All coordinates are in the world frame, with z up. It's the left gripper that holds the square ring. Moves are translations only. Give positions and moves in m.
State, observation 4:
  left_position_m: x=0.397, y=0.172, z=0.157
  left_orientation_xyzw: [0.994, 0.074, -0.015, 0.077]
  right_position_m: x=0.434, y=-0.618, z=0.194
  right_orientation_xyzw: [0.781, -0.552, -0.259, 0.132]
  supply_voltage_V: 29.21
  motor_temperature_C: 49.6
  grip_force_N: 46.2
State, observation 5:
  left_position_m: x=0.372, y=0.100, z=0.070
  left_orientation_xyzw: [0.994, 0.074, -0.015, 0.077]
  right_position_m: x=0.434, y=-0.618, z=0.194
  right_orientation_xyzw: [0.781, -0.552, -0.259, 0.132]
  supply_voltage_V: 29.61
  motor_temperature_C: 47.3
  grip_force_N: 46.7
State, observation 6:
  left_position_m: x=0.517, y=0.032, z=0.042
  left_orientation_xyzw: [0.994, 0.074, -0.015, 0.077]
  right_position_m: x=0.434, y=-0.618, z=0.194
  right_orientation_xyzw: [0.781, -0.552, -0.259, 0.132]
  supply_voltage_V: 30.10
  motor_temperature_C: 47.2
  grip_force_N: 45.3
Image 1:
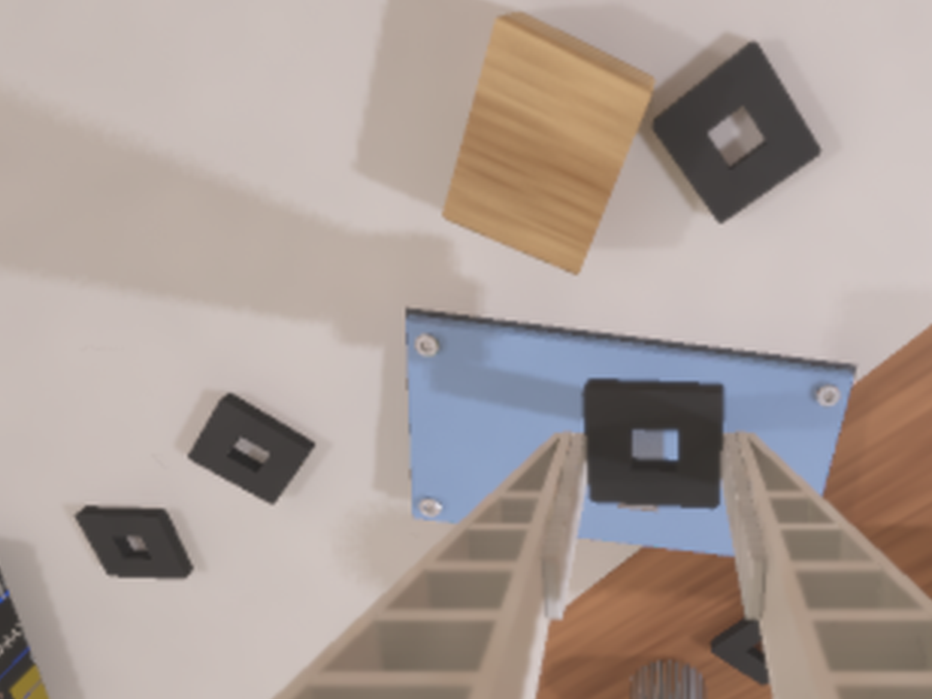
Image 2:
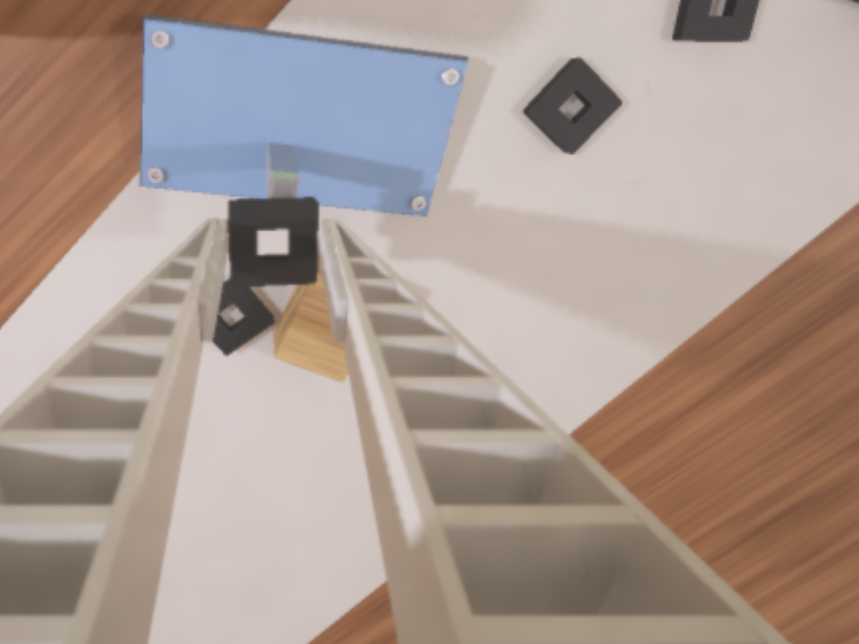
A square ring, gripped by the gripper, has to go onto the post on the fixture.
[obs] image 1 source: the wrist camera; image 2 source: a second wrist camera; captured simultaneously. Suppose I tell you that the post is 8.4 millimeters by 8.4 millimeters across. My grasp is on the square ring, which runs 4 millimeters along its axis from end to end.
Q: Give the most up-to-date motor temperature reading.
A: 47.2 C
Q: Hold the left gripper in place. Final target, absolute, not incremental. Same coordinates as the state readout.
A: x=0.517, y=0.032, z=0.042
